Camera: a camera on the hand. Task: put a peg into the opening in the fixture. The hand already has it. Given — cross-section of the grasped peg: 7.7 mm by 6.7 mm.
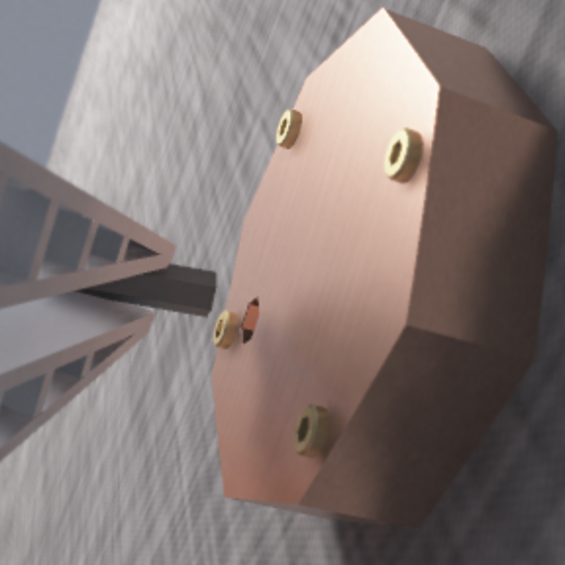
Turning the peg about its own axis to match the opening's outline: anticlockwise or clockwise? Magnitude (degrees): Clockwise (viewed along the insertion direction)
0°
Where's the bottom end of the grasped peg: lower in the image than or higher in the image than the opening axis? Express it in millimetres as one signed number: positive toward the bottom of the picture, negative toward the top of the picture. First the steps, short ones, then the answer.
Tip at (211, 294), opening at (249, 321)
Gap along the axis ≈ 7.8 mm
Pushed straight in, it lands at (255, 306)
Its miss has a component of 15.3 px toward the top of the picture
Scale that way ≈ 6.02 px/mm
Offset = 15.3 / 6.02 = 2.5 mm
So: -2.5
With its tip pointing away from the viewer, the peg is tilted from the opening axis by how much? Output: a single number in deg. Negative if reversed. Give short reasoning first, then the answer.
If it were straight, the peg would be seen about 75° from end-on
It's seen about 82° from end-on
Its back end leans 82 - 75 = 7° away from the viewer, so its tip points toward the viewer
So: -7
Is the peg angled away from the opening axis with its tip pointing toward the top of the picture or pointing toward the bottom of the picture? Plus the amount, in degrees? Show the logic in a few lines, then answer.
Tip at (211, 294)
10 mm back along its center line: (152, 284)
If it were straight, that would be at (154, 278)
The difference has a component of 5.6 px toward the bottom of the picture
At about 6.16 px/mm, that's 5.6 / 6.16 = 0.9 mm
Its back end leans asin(0.9 / 10) = 5° that way, so its tip points toward the top of the picture
So: up, 5°
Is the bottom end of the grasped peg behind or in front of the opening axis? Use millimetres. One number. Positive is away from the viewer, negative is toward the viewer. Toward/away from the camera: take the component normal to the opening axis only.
-1.1
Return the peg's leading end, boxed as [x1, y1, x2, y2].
[207, 272, 216, 316]
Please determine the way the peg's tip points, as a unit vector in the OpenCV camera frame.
[0.98, 0.18, 0.04]
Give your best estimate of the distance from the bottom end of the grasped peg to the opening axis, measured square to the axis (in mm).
2.8 mm
